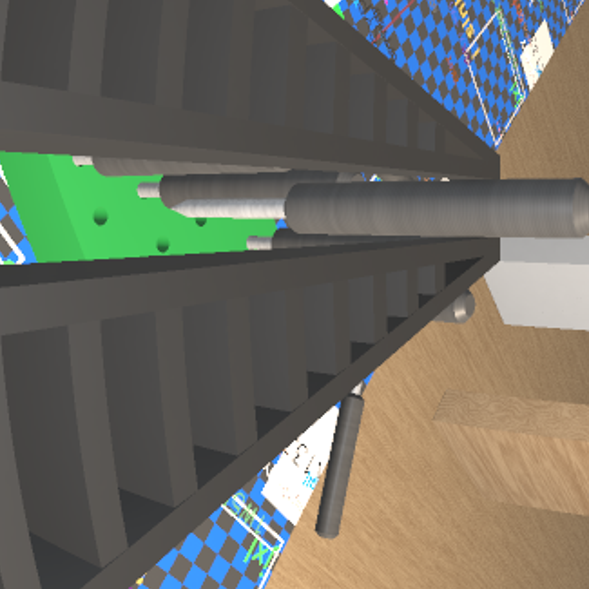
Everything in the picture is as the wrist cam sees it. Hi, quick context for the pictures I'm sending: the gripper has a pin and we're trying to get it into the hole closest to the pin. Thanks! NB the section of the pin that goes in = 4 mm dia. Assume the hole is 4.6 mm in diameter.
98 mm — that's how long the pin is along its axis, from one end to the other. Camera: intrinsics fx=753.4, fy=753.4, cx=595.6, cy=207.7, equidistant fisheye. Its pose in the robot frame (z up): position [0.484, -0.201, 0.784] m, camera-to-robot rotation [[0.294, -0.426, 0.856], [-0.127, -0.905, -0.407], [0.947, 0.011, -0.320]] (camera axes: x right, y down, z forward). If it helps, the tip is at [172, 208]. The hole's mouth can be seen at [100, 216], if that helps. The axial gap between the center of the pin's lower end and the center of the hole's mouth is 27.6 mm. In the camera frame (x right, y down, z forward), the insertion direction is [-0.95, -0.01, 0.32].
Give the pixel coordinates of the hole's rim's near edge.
[93, 216]

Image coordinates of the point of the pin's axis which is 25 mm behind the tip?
[251, 208]

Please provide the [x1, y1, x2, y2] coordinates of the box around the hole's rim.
[93, 206, 107, 225]

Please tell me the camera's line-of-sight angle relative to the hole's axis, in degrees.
34

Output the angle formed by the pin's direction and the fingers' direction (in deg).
90

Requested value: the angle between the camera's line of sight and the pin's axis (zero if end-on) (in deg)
42

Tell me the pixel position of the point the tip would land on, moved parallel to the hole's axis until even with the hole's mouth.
[106, 206]

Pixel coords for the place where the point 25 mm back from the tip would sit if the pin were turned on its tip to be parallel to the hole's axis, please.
[247, 209]

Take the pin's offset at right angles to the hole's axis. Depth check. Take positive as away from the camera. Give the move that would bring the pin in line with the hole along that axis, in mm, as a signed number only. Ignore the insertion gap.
-1.8

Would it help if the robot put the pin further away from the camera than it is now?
No

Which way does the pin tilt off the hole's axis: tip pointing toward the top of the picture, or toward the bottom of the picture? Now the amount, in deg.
1 degree down

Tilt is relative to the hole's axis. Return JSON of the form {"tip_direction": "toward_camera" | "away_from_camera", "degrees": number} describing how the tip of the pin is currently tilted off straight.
{"tip_direction": "toward_camera", "degrees": 3}

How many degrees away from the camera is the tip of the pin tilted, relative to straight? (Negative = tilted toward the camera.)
-3°

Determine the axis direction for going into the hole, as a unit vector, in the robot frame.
[0.00, 0.00, -1.00]

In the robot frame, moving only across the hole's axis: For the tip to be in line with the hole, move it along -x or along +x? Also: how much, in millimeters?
2.6 mm -x

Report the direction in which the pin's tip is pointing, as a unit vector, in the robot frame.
[-0.05, 0.01, -1.00]

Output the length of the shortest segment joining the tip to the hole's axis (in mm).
2.9
